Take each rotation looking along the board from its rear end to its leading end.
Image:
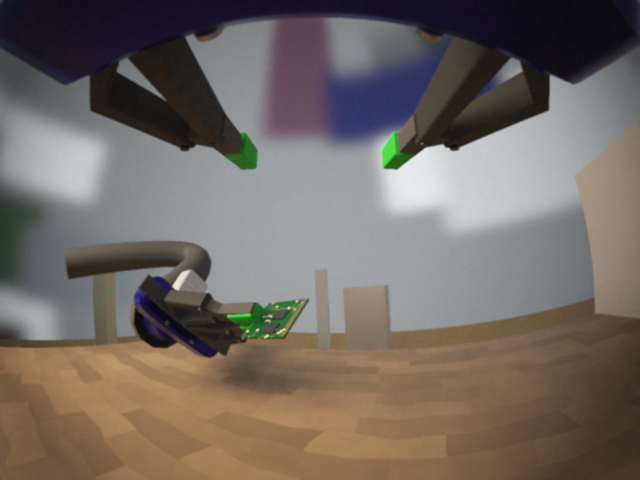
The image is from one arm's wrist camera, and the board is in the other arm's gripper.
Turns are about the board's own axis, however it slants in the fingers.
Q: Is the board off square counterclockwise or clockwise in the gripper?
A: Counterclockwise
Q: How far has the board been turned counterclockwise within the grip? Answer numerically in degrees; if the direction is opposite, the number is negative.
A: +17.2
